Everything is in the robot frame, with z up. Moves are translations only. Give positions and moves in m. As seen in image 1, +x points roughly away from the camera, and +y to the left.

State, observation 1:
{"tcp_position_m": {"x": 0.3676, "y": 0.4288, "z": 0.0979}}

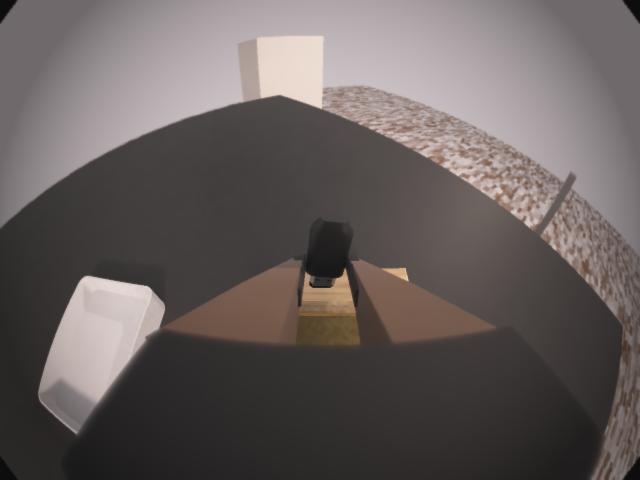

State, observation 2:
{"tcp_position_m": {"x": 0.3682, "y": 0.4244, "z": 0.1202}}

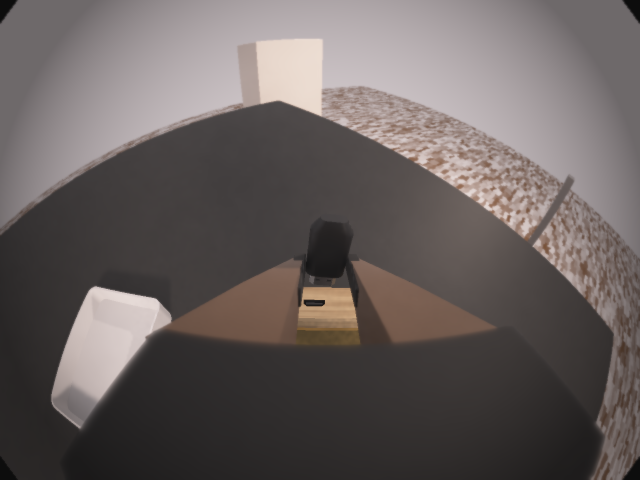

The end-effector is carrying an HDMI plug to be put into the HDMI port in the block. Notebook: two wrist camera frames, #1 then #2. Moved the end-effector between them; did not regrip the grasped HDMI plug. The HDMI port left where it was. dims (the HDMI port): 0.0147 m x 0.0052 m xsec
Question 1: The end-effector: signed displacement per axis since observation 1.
{"x": 0.0006, "y": -0.0044, "z": 0.0223}
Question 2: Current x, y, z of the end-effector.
{"x": 0.3682, "y": 0.4244, "z": 0.1202}
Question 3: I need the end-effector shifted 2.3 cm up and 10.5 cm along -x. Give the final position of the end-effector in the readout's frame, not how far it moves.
{"x": 0.2632, "y": 0.4244, "z": 0.1432}
